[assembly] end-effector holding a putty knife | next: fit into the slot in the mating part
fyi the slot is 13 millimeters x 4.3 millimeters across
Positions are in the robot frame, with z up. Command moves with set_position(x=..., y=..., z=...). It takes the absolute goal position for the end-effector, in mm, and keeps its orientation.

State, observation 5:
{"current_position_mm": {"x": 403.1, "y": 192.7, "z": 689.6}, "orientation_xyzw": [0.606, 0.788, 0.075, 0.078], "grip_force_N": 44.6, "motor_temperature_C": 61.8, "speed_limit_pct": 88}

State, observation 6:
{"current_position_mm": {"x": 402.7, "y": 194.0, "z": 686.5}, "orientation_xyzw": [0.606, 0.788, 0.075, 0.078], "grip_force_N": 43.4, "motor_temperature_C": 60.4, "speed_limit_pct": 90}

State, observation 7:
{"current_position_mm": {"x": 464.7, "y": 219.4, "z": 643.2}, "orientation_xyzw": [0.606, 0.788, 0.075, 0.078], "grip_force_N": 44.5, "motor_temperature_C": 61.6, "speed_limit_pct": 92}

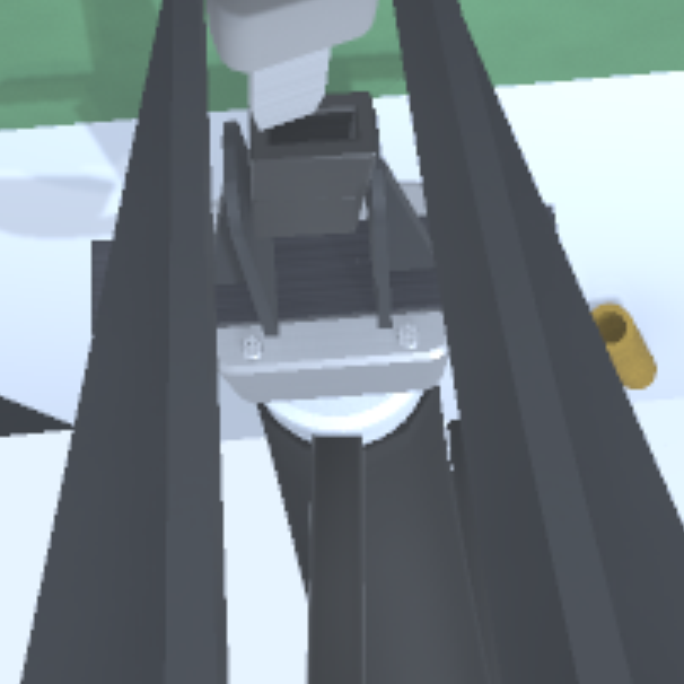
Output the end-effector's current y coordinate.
219.4
